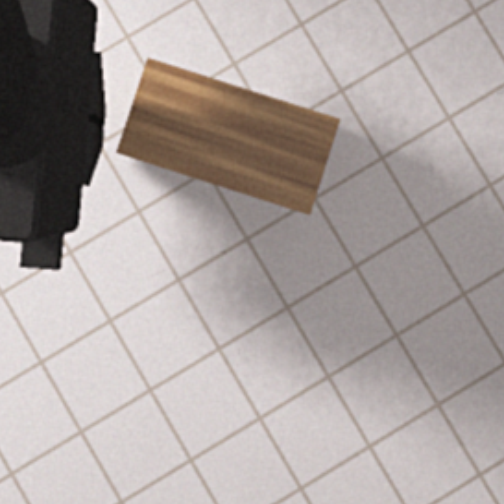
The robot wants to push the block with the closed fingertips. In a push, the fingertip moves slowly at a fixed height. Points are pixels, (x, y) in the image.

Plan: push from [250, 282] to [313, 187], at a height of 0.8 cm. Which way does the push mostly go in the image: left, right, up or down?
up

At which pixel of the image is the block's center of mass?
[230, 138]

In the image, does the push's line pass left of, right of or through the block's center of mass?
Right of it

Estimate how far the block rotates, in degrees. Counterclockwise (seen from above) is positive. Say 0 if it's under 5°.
27
